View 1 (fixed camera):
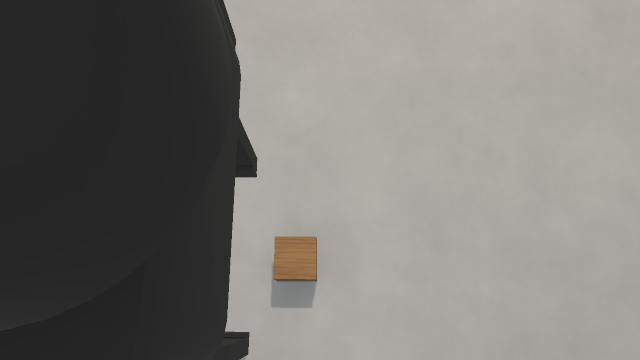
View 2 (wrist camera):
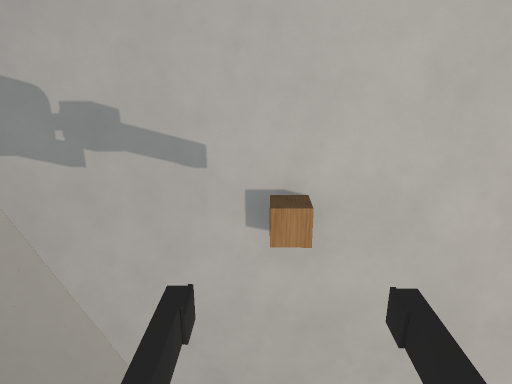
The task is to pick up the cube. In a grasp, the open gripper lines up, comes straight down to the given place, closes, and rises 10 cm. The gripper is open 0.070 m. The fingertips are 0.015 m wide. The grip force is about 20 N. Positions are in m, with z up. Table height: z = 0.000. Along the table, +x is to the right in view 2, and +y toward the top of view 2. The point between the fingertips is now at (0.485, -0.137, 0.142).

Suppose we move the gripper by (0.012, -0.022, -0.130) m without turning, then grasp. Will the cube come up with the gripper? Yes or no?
Yes
